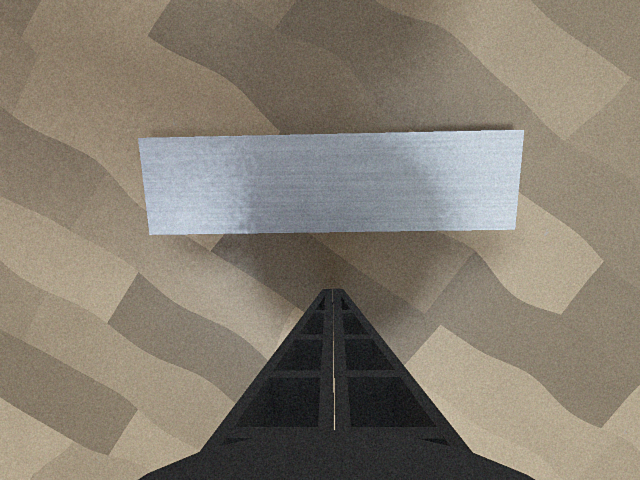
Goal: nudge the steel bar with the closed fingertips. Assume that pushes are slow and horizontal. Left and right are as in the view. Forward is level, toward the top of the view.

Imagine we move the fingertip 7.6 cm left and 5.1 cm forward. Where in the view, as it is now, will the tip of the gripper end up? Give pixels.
(142, 169)

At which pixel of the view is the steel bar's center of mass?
(329, 182)

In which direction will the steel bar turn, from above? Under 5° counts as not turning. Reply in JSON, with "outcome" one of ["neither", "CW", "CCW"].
{"outcome": "CW"}
